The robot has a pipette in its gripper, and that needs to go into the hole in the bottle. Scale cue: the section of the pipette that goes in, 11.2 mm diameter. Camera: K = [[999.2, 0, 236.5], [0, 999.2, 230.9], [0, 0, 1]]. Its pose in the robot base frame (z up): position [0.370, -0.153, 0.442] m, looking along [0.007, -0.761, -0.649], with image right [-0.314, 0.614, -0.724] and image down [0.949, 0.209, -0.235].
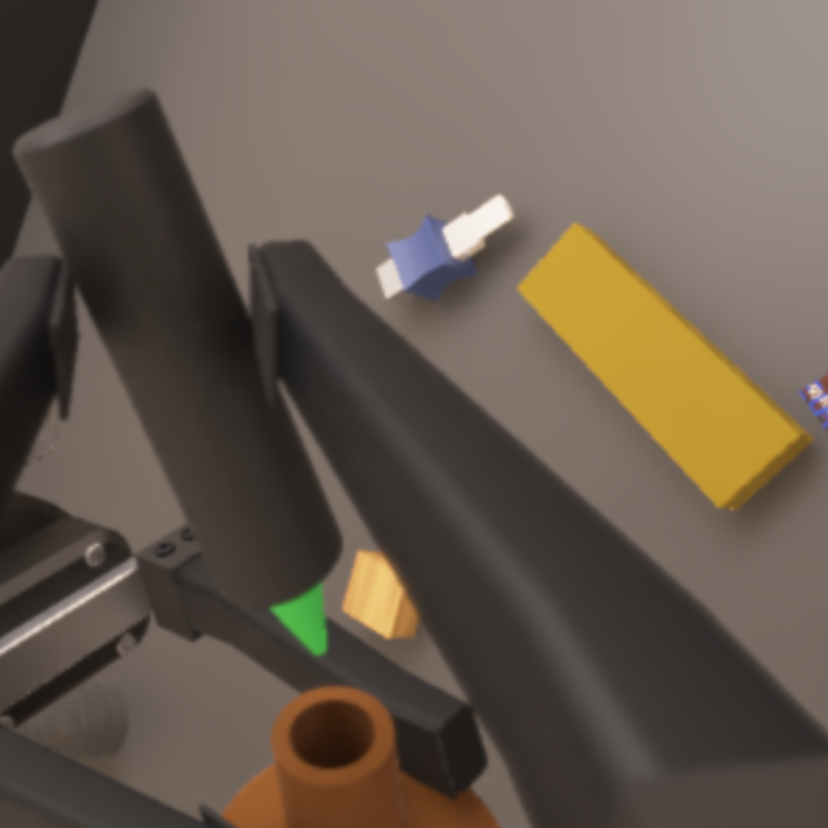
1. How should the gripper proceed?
Swing the pipette's tail end 13° right and 2° closer to the camera, pivoting on its tip. Shift the pipette 0.3 cm closer to the camera. Then slide it straight in.
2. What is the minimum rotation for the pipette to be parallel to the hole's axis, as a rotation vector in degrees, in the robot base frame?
[-5, -9, -8]
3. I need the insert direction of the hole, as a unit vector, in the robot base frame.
[0.84, 0.05, -0.53]
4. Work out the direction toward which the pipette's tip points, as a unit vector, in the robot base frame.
[0.73, 0.21, -0.65]
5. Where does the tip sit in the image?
(319, 649)
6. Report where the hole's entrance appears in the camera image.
(331, 733)
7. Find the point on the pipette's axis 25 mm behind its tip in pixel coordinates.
(257, 509)
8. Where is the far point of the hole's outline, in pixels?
(326, 700)
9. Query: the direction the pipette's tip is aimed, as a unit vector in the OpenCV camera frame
[0.37, 0.89, 0.26]
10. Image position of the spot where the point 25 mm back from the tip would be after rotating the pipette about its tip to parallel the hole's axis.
(296, 503)
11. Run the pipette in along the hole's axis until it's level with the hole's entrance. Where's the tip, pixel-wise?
(329, 715)
